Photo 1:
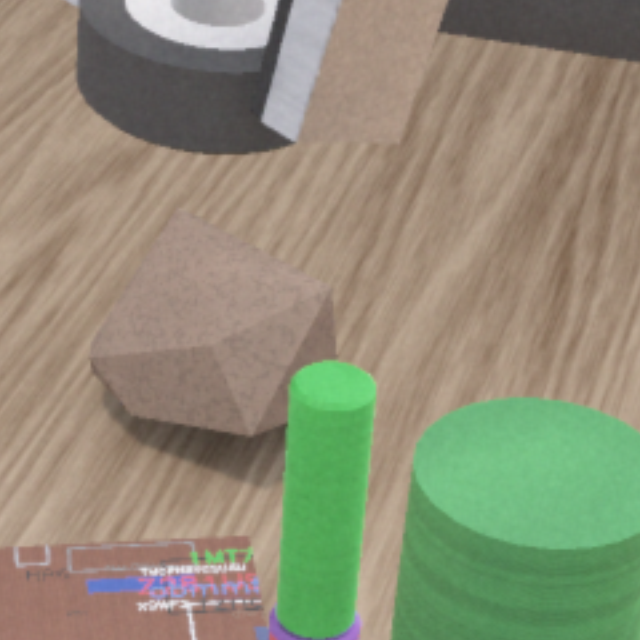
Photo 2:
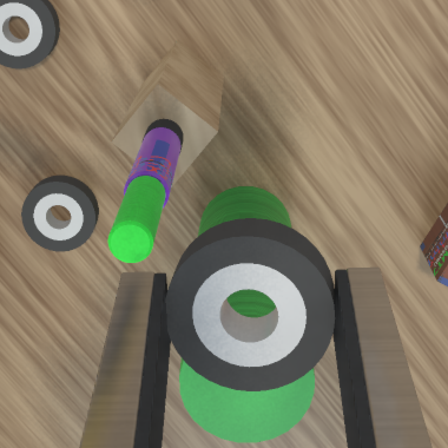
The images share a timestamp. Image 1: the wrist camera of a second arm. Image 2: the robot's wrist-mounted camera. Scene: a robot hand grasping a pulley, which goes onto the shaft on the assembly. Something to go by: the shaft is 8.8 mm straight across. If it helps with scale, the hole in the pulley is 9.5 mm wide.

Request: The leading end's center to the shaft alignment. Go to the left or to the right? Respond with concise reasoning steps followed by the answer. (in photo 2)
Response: Leading end at x=253, y=292, shaft at x=130, y=243
Gap along the axis ≈ 22.4 mm
Pushed straight on, it lands at x=251, y=245
Its miss has a component of 120.6 px to the right
Scale that way ≈ 5.18 px/mm
Offset = 120.6 / 5.18 = 23.3 mm
Final answer: left

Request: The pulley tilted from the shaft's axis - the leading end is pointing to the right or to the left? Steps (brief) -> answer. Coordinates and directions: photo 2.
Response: Leading end at x=253, y=292
10 mm back along its center line: x=248, y=318
If it were straight, that would be at x=253, y=317
The difference has a component of 5.0 px to the left
At about 6.24 px/mm, that's 5.0 / 6.24 = 0.8 mm
Its back end leans asin(0.8 / 10) = 5° that way, so its leading end points to the right
Final answer: right
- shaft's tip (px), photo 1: x=333, y=381
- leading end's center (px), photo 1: x=210, y=88
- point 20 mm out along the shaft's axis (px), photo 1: x=347, y=204
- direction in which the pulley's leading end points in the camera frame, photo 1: [-0.06, 0.72, 0.69]
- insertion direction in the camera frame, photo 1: [-0.01, 0.77, 0.64]
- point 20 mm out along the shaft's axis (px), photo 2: x=116, y=284
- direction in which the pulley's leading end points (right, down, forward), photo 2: [0.09, -0.32, 0.94]
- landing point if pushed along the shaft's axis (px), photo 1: x=205, y=280
